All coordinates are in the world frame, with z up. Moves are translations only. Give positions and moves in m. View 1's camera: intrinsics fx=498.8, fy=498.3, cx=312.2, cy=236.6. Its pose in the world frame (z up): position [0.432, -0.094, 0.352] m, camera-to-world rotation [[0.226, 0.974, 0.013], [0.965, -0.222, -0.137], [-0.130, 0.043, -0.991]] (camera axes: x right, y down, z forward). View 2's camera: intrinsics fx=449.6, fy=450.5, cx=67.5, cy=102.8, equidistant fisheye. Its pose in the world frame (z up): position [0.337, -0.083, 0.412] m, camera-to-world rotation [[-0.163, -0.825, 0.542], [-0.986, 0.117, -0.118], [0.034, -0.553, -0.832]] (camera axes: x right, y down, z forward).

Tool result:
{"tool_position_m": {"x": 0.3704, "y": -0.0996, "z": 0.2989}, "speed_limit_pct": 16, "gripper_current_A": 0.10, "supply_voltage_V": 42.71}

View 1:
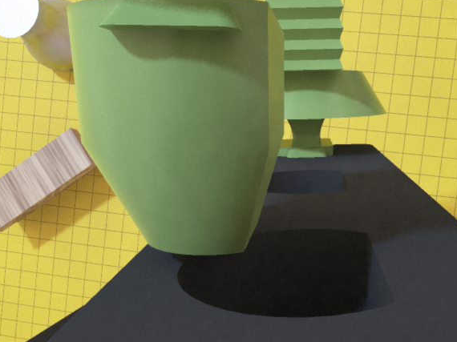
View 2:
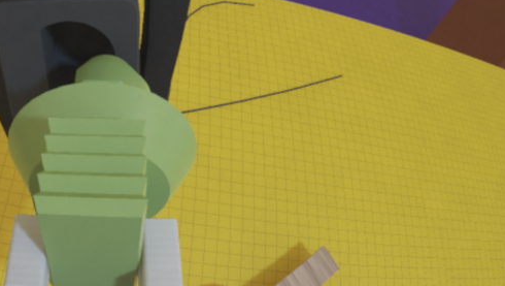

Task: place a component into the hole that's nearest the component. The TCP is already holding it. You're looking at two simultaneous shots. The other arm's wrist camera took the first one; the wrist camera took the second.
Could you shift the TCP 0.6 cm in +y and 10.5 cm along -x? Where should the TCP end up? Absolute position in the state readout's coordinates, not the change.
{"x": 0.2654, "y": -0.0936, "z": 0.2989}

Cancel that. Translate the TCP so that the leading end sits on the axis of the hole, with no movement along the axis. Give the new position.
{"x": 0.3744, "y": -0.0870, "z": 0.3024}
